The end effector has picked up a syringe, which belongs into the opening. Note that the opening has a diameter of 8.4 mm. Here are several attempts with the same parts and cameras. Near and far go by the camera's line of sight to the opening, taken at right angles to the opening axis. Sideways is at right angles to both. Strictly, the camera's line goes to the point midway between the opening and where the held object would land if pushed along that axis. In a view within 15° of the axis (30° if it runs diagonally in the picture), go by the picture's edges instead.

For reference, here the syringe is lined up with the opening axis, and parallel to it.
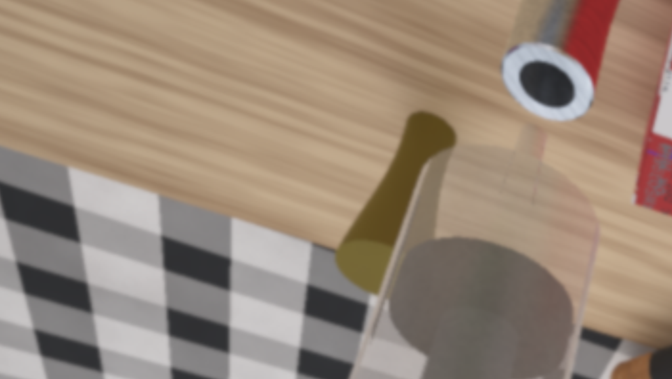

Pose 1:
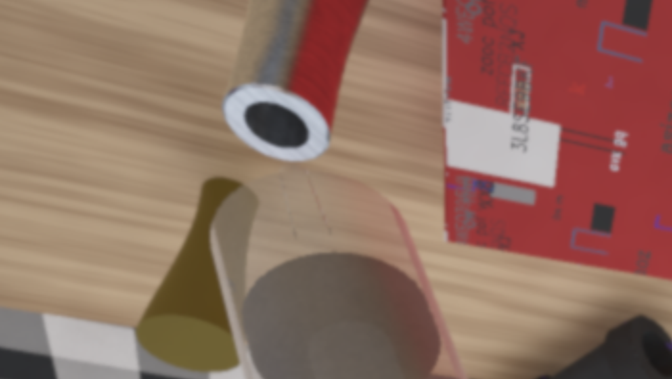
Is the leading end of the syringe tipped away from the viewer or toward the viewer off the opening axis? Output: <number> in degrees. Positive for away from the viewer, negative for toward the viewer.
13
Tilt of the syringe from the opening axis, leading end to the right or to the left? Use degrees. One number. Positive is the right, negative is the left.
-15
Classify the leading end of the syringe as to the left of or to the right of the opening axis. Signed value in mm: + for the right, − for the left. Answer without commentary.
3
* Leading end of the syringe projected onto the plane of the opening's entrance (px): (304, 124)

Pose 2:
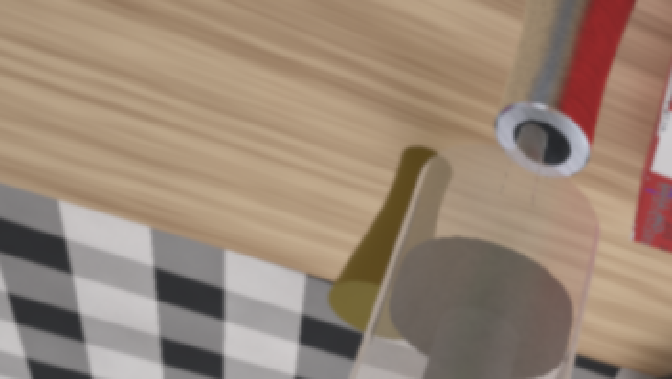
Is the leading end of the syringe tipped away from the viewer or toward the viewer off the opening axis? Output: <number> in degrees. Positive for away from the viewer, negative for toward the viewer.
0
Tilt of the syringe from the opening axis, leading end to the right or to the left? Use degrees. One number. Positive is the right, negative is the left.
0
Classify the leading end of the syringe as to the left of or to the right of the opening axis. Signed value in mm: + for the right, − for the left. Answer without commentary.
-1
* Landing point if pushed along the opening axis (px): (534, 133)

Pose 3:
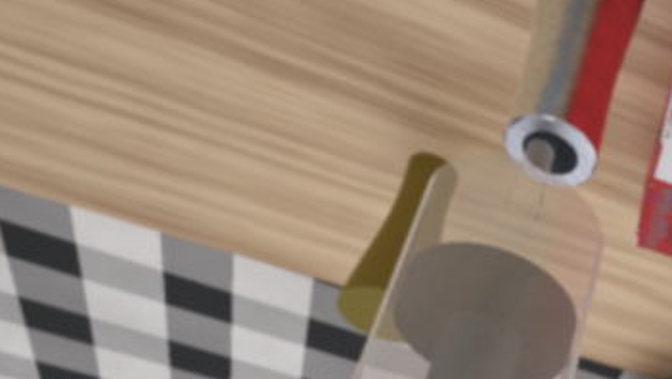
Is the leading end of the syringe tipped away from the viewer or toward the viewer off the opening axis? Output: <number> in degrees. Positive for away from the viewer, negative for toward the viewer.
2
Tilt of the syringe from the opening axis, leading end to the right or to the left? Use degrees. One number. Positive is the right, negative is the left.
1
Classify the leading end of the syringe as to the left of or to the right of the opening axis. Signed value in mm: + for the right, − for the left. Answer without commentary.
-1
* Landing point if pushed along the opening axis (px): (543, 141)

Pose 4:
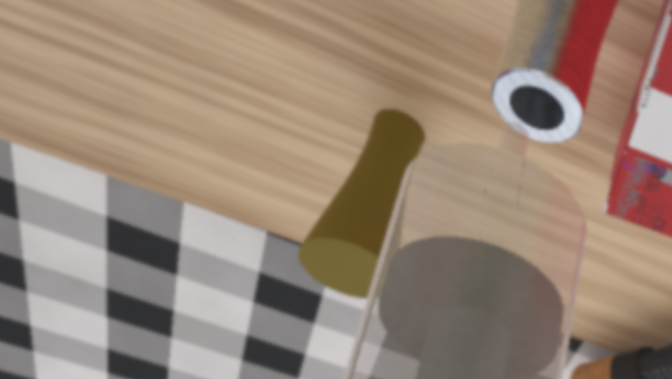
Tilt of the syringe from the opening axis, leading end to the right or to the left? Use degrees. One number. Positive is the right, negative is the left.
-2
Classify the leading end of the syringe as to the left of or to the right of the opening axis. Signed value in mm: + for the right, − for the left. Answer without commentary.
-2
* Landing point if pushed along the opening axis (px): (529, 84)

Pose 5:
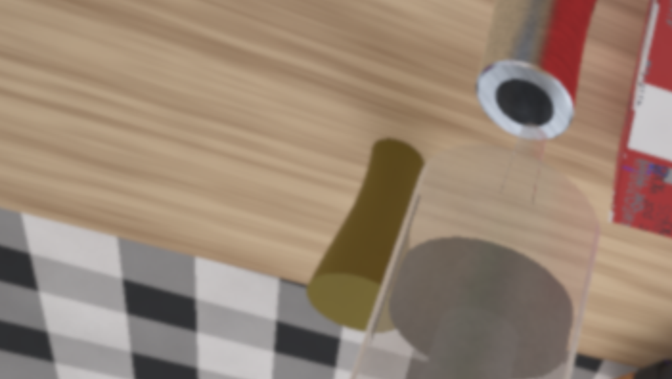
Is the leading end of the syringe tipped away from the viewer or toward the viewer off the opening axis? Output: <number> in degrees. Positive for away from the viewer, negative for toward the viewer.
-2
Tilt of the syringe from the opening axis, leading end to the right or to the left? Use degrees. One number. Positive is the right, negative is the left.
3
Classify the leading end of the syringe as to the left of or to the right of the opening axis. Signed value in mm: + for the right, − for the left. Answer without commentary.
2
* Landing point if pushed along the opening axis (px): (537, 113)

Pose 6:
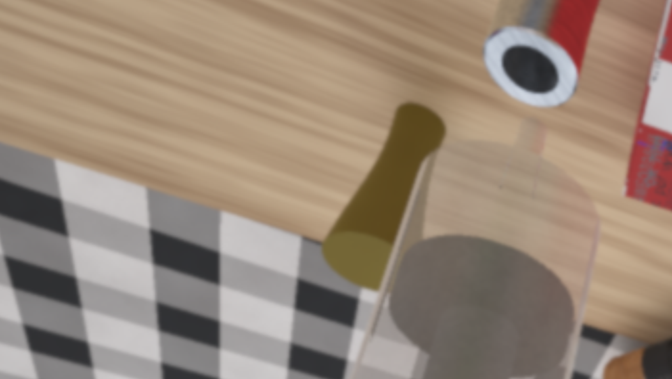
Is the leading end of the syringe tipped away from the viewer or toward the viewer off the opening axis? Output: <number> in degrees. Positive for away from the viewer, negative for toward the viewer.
-1
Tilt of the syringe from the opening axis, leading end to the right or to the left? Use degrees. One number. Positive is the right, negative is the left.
0
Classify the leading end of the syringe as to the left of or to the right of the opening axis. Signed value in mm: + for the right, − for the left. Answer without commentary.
3
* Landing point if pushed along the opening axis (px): (547, 77)

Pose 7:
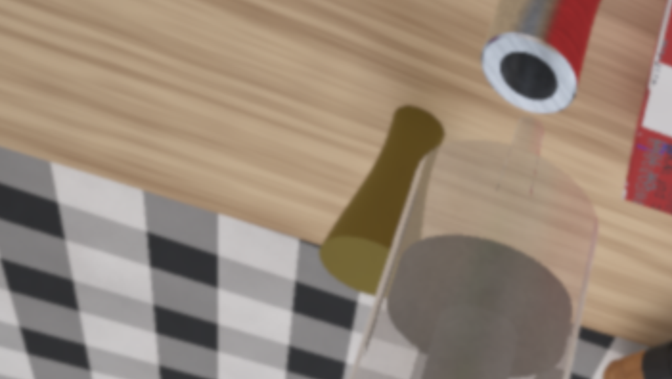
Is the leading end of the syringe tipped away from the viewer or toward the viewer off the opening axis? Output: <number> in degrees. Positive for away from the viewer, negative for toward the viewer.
-1
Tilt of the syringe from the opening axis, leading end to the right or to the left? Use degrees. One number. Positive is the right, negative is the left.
-1
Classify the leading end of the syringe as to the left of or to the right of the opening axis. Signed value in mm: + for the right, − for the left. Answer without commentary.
2
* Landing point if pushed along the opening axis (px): (542, 86)
